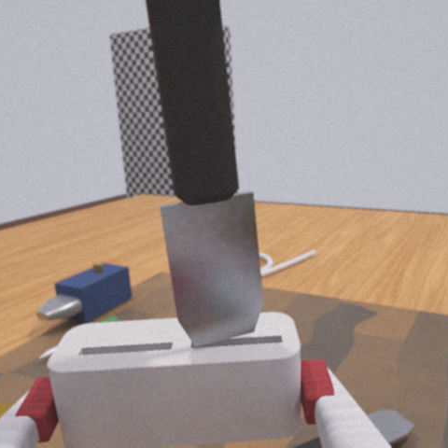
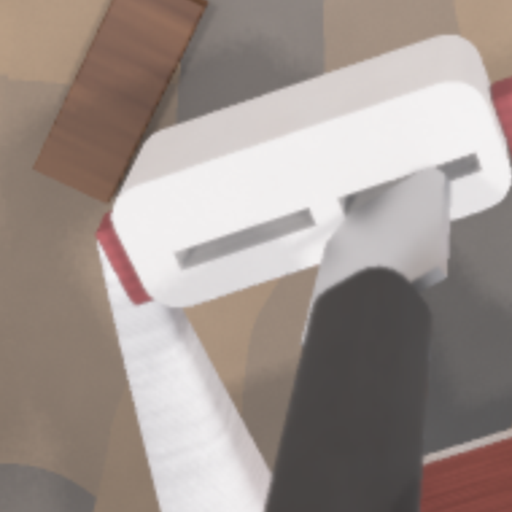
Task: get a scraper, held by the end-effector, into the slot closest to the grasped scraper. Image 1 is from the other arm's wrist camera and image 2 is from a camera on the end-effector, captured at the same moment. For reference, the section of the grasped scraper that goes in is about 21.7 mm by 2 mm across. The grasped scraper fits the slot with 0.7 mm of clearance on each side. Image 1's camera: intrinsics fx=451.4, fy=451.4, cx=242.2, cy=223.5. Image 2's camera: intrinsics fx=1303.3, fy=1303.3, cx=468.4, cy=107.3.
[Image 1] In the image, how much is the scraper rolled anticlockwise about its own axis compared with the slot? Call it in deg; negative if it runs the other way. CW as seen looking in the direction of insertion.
+14
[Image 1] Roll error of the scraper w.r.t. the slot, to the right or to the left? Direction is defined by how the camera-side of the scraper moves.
Right
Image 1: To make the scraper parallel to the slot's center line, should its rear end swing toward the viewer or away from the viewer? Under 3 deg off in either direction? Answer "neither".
neither
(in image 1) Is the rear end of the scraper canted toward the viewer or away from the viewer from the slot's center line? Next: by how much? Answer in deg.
Away, 1 deg
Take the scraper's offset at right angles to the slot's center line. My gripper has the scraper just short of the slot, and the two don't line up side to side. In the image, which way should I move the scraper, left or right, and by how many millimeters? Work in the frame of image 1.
Right, 3 mm
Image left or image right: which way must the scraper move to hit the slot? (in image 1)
Image right
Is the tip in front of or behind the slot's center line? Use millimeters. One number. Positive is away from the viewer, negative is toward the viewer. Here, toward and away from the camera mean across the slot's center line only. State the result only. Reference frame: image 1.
0
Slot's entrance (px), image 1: (236, 341)
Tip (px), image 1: (224, 338)
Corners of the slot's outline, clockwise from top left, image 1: (191, 340), (281, 335), (283, 342), (190, 348)
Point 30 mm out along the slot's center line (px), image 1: (229, 228)
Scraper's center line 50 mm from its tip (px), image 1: (199, 138)
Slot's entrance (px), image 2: (409, 184)
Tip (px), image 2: (391, 191)
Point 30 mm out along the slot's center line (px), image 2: (409, 276)
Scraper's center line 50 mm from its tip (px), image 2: (364, 369)
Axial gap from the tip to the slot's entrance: 1 mm
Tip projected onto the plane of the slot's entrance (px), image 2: (391, 188)
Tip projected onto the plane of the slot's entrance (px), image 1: (224, 341)
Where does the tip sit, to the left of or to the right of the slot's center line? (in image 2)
Left
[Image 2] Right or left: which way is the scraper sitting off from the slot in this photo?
left
